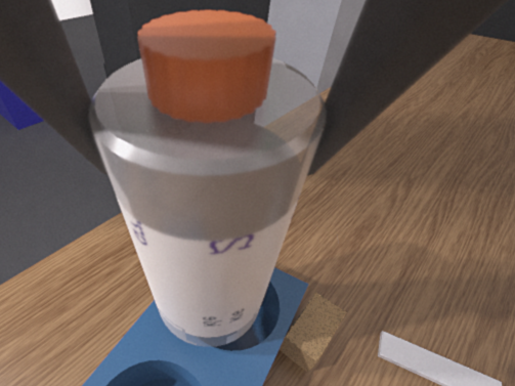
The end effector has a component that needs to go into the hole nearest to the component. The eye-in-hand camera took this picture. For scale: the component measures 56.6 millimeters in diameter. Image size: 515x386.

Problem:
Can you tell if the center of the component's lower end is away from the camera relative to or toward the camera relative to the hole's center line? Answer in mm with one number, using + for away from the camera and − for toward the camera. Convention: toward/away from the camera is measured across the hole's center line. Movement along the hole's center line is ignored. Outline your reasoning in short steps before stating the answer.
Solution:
Leading end at (208, 295), hole at (230, 300)
Gap along the axis ≈ 11.7 mm
Pushed straight in, it lands at (208, 304)
Its miss has a component of 6.1 px toward the camera
Scale that way ≈ 1.54 px/mm
Offset = 6.1 / 1.54 = 4.0 mm
Answer: -4.0

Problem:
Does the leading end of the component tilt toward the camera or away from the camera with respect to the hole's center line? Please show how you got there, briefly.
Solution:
If it were straight, the component would be seen about 29° from end-on
It's seen about 25° from end-on
Its top leans 29 - 25 = 4° toward the camera, so its leading end points away from the camera
Answer: Away
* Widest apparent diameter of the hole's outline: 99 px
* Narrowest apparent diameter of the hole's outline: 89 px
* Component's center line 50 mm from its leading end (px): (208, 243)
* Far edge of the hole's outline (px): (232, 261)
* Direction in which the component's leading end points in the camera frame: [0.00, 0.61, 0.79]
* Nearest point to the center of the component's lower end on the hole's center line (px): (231, 290)
